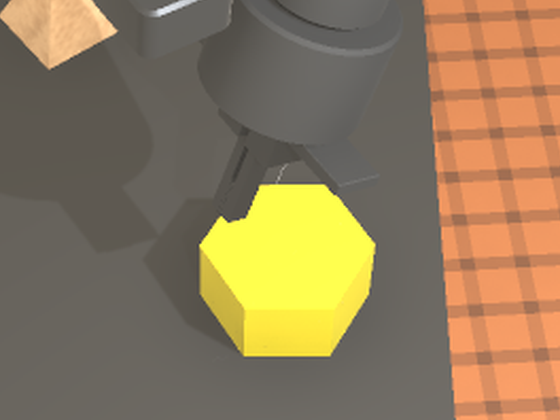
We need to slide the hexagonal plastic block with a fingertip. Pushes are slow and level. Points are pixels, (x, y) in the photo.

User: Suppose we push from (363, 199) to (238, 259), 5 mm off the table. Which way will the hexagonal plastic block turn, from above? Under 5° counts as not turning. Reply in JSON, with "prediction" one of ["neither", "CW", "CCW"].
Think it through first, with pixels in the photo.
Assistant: In the photo, it goes mostly left.
The center of mass is at (286, 270). Projected to the push's height, it's at (285, 288).
The push's line passes above the center of mass.
Pushing left, above the center of mass, turns it counterclockwise.
Answer: {"prediction": "CCW"}
